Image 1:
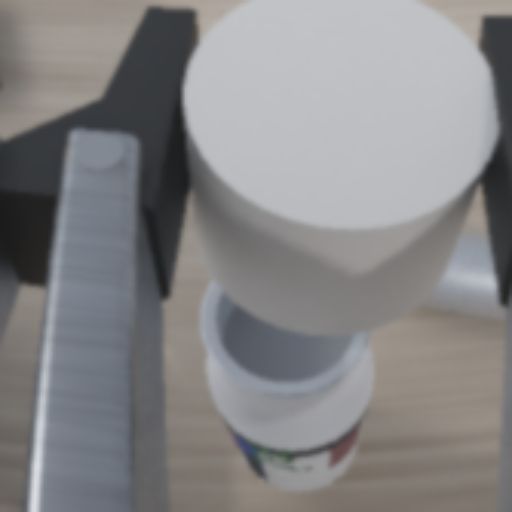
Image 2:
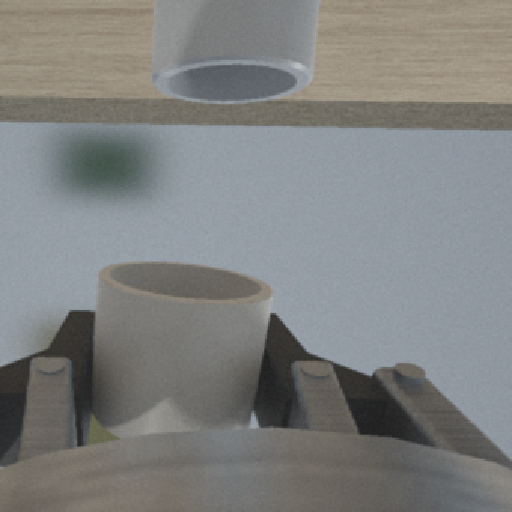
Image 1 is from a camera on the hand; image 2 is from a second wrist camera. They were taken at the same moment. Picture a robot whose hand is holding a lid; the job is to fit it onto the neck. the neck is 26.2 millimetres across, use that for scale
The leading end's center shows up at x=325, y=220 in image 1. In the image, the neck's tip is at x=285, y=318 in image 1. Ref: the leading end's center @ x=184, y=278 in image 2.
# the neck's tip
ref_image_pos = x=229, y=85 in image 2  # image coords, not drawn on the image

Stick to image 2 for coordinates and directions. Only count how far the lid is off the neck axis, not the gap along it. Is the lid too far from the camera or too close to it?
Too far from the camera, by 2 mm.

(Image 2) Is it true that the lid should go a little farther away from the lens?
No

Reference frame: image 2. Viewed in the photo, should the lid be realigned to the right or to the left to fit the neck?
Right

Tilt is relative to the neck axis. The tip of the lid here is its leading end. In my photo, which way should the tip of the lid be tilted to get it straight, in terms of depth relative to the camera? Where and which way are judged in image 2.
Away from the camera

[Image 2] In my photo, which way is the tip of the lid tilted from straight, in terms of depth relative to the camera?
Toward the camera
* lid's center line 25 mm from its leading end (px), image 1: x=342, y=104
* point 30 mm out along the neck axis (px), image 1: x=279, y=250
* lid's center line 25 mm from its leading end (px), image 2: x=171, y=398
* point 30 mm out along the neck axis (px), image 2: x=218, y=264
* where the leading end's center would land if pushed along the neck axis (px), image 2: x=194, y=89
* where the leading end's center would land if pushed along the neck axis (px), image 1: x=322, y=300

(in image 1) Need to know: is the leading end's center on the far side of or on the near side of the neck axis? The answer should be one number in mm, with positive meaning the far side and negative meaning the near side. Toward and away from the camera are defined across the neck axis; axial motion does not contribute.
3
